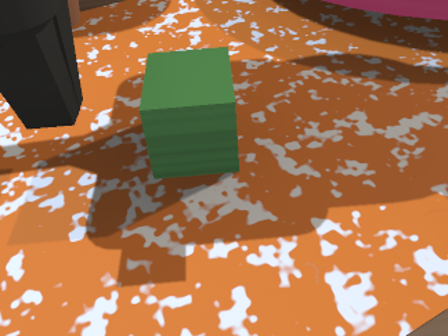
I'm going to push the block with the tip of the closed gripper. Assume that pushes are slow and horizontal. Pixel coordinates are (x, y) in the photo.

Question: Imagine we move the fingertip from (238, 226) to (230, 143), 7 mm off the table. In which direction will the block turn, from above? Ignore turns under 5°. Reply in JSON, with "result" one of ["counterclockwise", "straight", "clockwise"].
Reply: {"result": "counterclockwise"}
